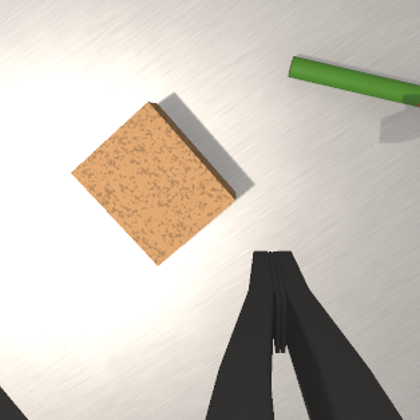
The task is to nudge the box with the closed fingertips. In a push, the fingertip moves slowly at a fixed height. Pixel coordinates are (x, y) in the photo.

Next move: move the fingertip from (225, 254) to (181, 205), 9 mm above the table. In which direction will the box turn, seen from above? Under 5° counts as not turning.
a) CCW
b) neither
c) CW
b
